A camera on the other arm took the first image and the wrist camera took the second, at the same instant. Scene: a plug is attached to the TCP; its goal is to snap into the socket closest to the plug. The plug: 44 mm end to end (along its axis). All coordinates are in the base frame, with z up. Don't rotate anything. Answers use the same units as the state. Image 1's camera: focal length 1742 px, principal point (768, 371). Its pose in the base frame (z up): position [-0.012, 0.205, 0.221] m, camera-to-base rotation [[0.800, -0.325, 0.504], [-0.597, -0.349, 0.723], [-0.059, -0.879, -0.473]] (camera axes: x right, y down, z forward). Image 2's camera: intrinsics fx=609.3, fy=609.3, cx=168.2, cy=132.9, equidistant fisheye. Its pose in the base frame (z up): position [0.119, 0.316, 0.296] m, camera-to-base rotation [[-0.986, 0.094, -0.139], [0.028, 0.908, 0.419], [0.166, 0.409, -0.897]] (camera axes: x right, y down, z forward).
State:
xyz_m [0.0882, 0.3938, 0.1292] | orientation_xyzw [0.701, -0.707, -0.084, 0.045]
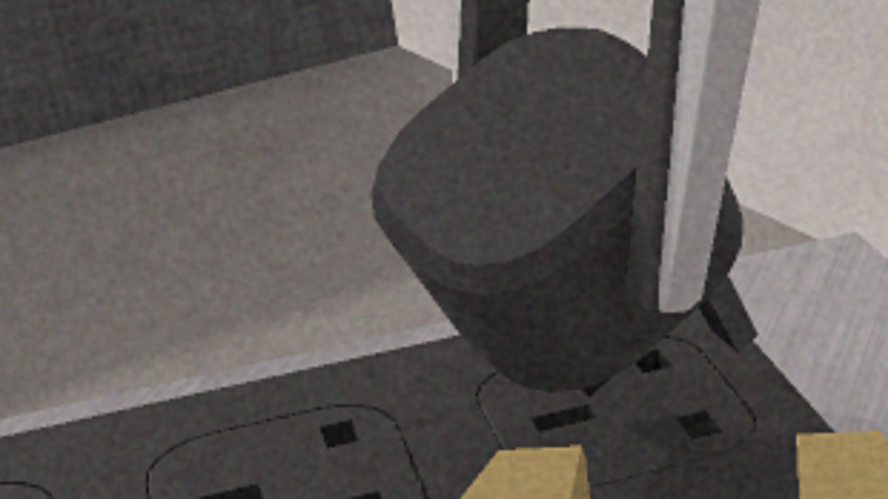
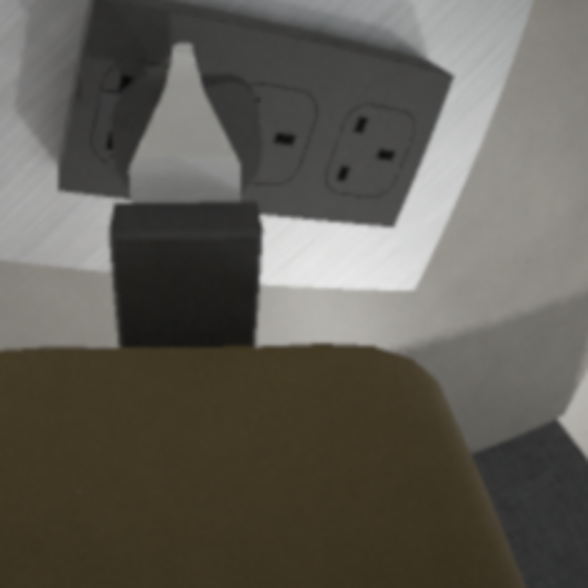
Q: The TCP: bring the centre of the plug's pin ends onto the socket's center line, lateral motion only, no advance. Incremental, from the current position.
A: [-0.0052, 0.0013, 0.0000]
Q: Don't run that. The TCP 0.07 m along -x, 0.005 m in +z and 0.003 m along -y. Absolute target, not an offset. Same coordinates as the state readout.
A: [0.0182, 0.3908, 0.1342]
